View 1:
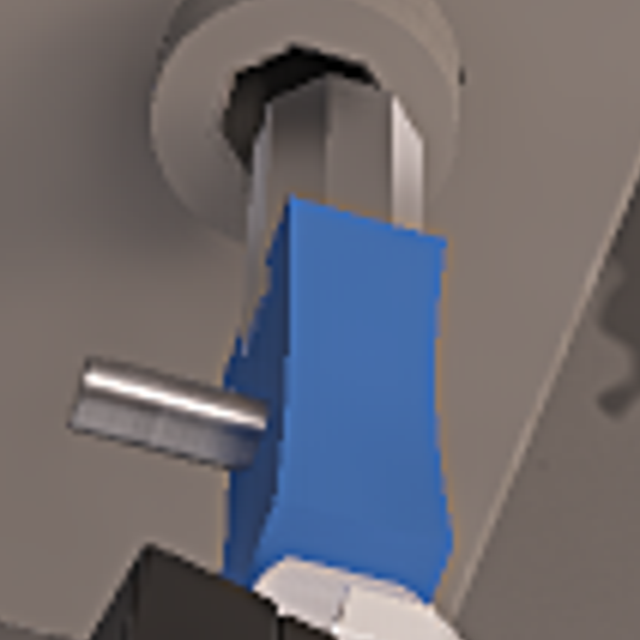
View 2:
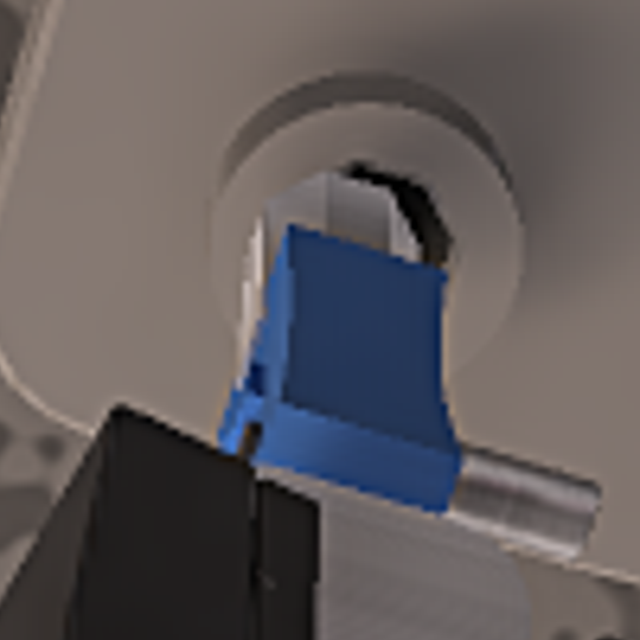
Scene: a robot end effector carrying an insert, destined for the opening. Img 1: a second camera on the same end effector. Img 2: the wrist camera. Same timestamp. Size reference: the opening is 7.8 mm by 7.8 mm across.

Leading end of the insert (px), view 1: [336, 139]
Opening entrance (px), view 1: [304, 128]
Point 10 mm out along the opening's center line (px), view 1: [291, 237]
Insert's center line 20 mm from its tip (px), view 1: [331, 375]
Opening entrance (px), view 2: [366, 253]
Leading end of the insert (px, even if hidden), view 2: [333, 247]
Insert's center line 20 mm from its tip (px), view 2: [331, 394]
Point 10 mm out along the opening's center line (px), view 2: [376, 325]
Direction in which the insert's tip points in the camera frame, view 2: [-0.01, -0.30, 0.95]
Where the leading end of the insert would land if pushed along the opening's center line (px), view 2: [332, 245]
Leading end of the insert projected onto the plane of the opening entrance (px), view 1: [337, 136]
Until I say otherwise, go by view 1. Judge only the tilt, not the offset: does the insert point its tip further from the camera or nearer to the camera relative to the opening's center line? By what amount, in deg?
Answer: 0.4° nearer
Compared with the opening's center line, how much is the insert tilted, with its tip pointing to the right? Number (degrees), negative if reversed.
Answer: -2.3
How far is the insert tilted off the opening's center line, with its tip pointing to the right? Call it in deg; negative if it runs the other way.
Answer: -2.3
